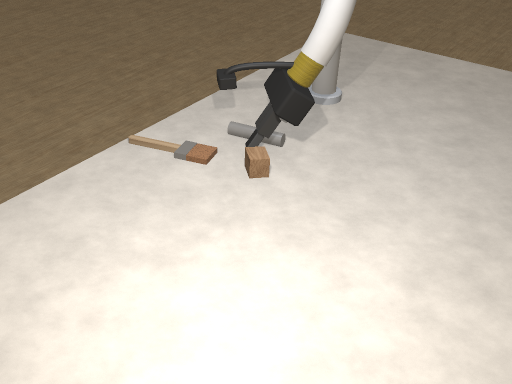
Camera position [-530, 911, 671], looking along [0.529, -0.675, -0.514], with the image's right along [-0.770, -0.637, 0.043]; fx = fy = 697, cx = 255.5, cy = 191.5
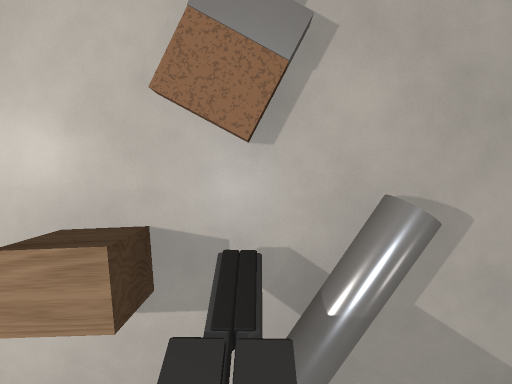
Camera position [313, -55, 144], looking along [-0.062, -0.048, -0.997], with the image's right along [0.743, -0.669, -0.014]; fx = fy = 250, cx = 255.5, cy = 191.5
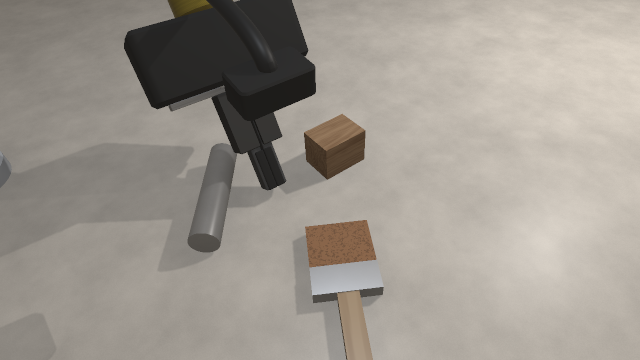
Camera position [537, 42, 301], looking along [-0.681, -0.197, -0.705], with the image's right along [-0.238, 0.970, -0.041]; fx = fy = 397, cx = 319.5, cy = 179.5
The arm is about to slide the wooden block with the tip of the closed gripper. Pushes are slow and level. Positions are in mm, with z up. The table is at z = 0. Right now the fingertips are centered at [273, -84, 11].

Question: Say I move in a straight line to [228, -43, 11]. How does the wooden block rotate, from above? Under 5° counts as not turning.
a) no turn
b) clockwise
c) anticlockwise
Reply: a
